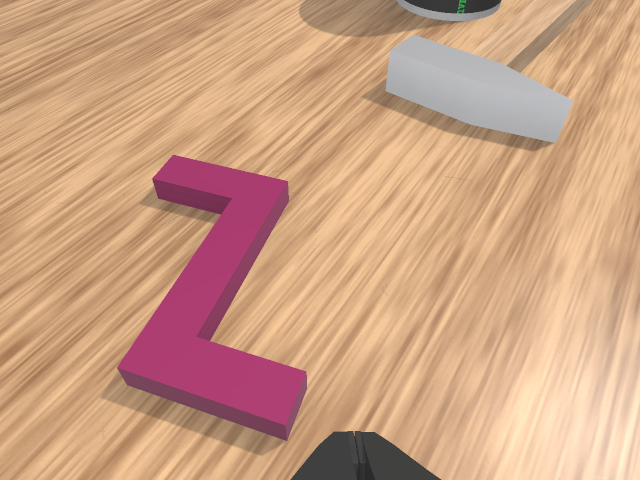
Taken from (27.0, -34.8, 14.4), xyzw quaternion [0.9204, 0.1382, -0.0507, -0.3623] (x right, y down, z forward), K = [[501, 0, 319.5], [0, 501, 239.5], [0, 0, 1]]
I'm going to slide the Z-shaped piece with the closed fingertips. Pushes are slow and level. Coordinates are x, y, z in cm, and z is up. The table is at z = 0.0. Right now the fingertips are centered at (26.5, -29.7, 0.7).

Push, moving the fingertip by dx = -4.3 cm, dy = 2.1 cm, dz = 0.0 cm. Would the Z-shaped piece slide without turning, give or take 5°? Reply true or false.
false
